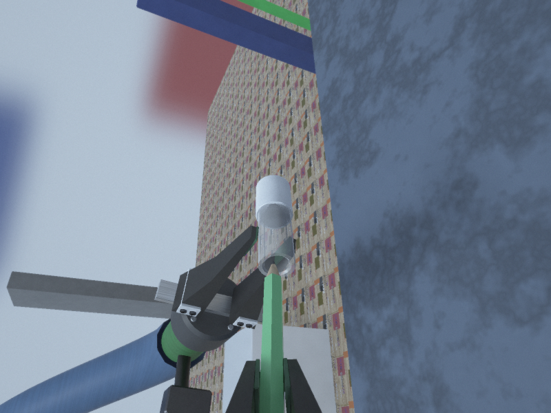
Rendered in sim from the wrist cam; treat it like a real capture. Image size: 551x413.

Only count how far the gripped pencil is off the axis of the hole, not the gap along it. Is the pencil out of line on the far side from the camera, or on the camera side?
On the camera side, 4.8 mm.
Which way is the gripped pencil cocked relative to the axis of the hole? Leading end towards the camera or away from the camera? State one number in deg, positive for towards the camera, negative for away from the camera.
-14
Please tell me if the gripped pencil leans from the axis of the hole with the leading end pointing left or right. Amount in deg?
Right, 2°
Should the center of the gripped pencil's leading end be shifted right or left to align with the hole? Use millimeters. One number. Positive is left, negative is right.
-2.0
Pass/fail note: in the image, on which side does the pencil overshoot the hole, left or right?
Left
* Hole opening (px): (276, 265)
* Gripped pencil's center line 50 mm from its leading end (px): (272, 321)
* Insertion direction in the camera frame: [-0.03, -0.64, 0.77]
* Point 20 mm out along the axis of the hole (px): (278, 292)
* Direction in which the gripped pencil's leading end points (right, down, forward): [0.00, -0.44, 0.90]
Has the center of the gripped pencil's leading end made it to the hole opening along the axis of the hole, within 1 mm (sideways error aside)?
Yes
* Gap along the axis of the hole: 0.7 mm
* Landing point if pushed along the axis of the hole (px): (273, 260)
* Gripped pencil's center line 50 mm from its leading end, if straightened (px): (276, 337)
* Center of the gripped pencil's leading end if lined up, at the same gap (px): (277, 266)
